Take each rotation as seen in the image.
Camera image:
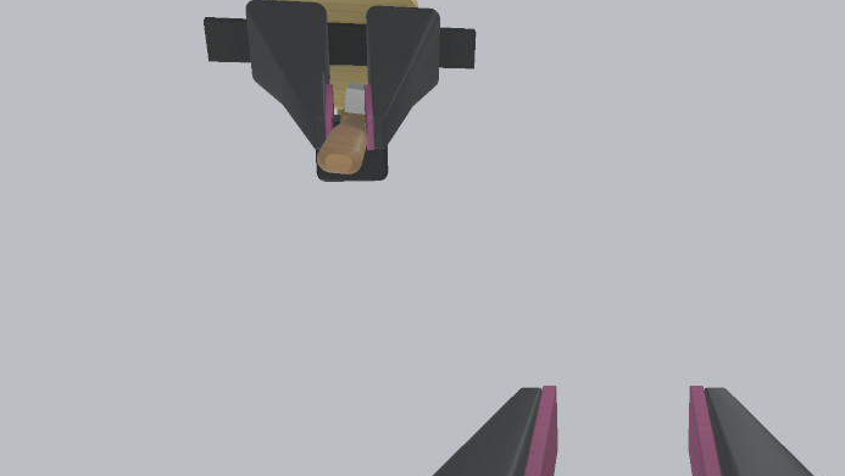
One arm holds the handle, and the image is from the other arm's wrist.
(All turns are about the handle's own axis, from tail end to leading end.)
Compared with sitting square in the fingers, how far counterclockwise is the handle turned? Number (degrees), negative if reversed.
-6
